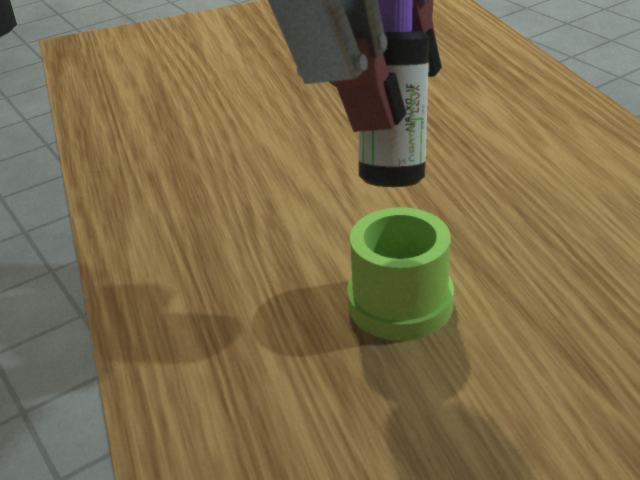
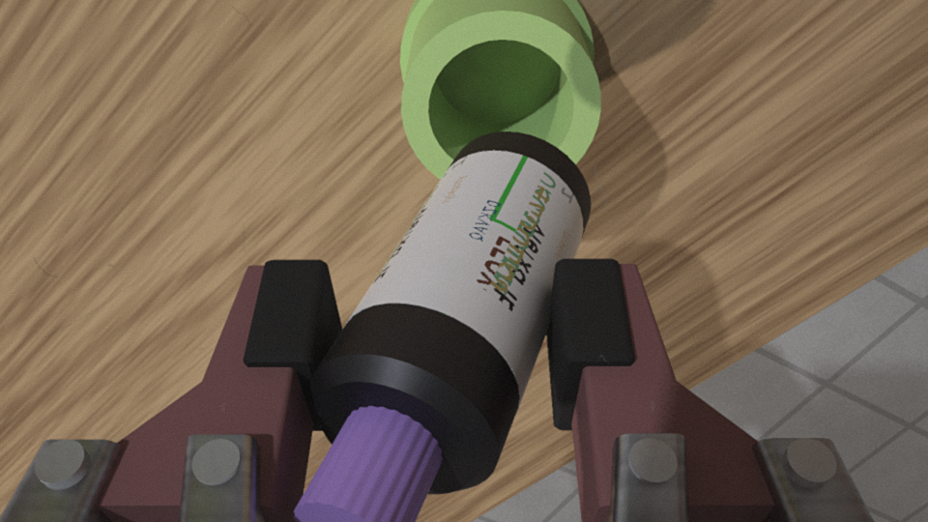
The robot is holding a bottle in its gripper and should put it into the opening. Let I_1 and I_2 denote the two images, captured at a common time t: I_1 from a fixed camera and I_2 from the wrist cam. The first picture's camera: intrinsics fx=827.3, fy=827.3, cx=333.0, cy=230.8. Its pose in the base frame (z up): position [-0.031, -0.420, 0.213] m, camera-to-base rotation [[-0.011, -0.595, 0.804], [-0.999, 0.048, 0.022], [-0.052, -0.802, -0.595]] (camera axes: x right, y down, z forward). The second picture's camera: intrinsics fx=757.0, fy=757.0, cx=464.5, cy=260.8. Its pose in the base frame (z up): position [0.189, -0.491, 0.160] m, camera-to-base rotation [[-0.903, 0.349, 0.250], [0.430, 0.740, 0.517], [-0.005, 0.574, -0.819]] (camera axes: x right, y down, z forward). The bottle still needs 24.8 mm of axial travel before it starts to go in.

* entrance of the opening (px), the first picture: (400, 236)
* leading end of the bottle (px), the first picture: (391, 180)
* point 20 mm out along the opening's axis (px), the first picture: (399, 189)
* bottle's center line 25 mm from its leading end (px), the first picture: (392, 107)
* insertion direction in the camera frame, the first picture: [0.05, 0.80, 0.59]
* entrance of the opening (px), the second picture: (500, 111)
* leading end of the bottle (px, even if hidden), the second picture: (521, 189)
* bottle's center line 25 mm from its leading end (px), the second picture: (468, 293)
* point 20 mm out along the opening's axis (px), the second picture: (505, 162)
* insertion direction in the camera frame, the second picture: [0.00, -0.57, 0.82]
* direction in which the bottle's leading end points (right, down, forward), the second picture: [0.33, -0.62, 0.71]
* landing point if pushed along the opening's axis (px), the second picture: (514, 121)
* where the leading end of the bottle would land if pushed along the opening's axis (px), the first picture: (392, 238)
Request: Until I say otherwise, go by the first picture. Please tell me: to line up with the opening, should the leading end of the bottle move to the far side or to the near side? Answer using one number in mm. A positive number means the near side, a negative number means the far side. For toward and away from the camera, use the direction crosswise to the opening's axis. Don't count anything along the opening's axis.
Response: -2
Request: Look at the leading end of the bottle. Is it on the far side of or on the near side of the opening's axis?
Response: near side
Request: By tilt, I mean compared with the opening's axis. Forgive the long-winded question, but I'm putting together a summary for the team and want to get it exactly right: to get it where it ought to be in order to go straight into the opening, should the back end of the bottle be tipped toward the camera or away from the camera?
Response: Toward
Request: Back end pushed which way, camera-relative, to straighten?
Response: Toward the camera.
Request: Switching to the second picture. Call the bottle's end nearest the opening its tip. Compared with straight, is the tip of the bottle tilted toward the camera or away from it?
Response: The tip is tilted 4° toward the camera.
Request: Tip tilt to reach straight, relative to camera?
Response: 4° away from the camera.
